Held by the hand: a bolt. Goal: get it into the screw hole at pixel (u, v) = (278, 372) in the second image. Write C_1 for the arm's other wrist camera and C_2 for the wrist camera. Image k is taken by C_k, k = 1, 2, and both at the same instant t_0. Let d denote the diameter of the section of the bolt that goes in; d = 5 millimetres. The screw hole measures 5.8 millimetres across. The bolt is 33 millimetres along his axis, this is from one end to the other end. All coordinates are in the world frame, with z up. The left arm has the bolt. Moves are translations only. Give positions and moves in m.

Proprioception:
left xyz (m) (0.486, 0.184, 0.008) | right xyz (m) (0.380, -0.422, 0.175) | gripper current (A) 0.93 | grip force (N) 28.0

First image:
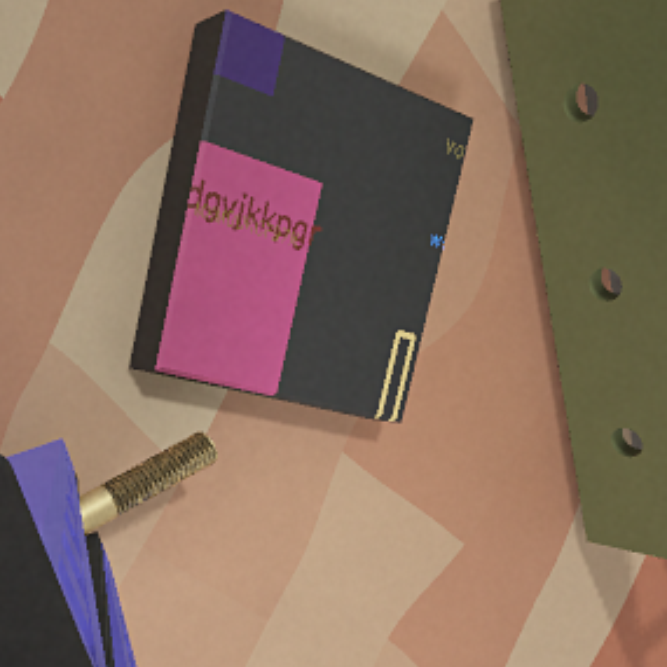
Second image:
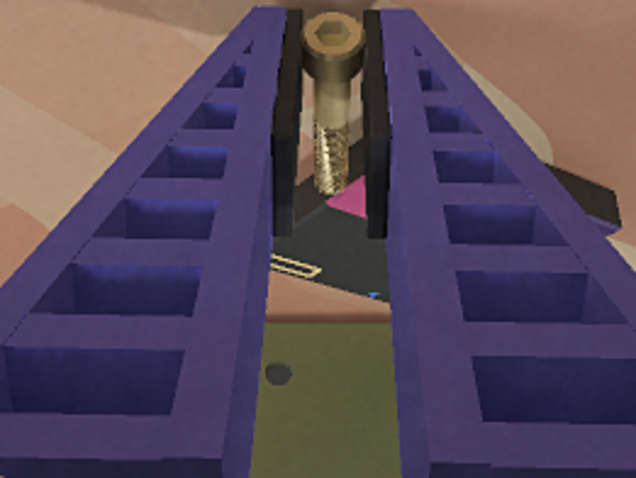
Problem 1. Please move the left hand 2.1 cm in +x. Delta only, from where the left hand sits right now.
(0.021, 0.000, 0.000)
